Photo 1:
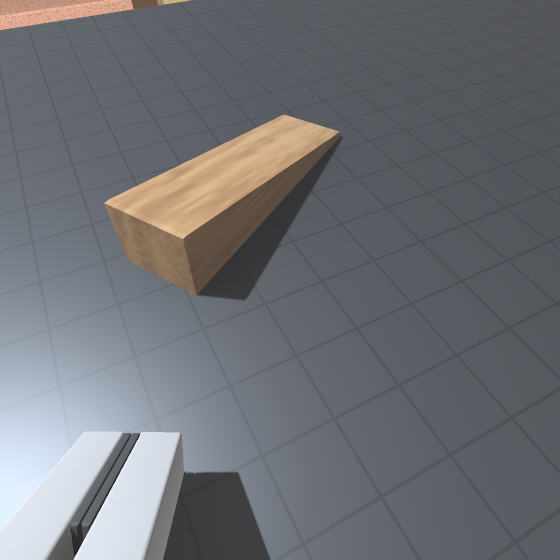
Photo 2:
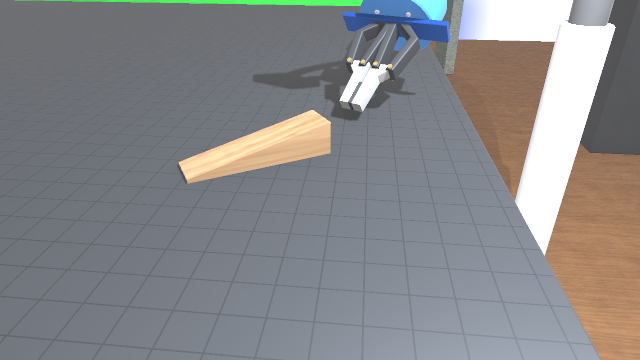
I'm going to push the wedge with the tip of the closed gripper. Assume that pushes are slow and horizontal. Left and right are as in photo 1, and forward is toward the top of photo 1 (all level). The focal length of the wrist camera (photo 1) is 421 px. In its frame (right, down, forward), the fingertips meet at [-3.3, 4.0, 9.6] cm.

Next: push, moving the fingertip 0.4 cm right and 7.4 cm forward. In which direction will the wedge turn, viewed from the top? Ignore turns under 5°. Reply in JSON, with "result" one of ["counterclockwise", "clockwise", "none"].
{"result": "none"}
